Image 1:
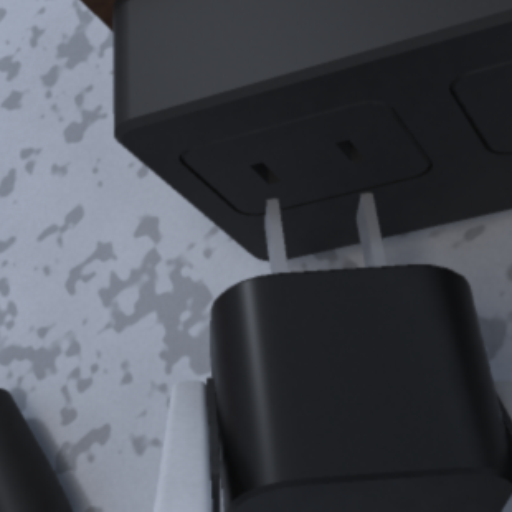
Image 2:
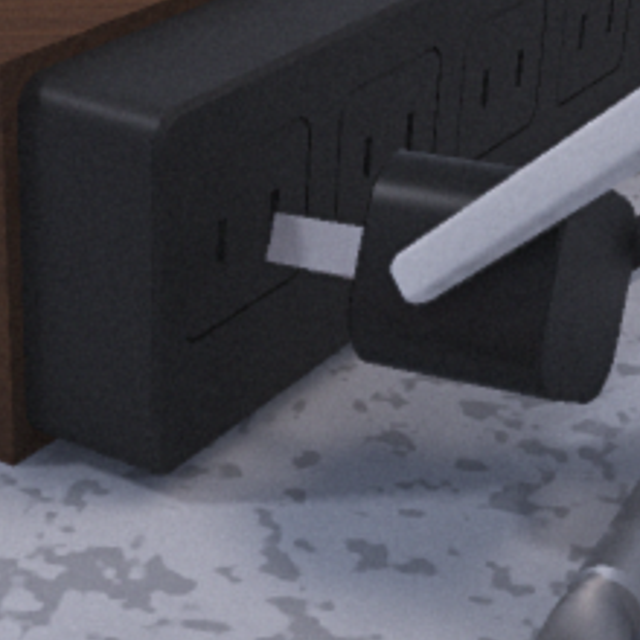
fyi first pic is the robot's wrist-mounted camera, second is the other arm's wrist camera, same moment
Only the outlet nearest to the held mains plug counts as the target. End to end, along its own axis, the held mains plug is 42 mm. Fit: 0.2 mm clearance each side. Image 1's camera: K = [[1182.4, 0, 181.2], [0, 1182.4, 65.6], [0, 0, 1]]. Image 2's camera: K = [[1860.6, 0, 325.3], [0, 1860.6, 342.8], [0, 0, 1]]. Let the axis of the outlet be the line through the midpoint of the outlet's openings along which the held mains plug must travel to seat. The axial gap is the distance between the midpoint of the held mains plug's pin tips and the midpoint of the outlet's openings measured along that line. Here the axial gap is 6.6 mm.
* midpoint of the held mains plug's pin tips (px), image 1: (317,206)
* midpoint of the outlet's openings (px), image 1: (307,162)
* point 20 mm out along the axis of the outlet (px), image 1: (321,299)
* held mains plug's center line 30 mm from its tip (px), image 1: (352,419)
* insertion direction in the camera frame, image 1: [-0.03, -0.84, 0.54]
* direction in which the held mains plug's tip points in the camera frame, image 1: [-0.07, -0.78, 0.62]
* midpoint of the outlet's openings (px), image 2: (248,227)
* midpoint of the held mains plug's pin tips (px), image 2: (292,242)
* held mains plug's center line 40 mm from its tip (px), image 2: (578,293)
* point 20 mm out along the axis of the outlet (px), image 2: (378,266)
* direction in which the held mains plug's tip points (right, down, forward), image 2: [-0.89, -0.18, 0.41]
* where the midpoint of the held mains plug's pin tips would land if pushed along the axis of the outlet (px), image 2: (250,230)
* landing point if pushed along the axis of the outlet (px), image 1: (313,163)
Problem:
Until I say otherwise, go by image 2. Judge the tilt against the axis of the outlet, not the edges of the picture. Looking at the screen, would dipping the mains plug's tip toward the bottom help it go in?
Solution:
No
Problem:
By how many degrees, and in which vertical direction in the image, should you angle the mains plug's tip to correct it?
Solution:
5.8° up
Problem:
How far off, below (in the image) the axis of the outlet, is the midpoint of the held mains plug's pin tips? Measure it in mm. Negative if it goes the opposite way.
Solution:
0.2
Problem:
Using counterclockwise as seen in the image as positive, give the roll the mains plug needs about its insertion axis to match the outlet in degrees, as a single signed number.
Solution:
26.9
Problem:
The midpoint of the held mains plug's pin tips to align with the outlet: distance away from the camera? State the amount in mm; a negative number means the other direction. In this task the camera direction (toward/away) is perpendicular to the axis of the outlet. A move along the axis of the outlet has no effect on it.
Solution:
-0.8
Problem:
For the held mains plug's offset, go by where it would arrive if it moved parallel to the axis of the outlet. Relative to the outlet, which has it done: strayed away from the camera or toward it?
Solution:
away
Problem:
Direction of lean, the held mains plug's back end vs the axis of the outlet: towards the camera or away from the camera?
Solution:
away
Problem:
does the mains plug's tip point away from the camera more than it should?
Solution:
no
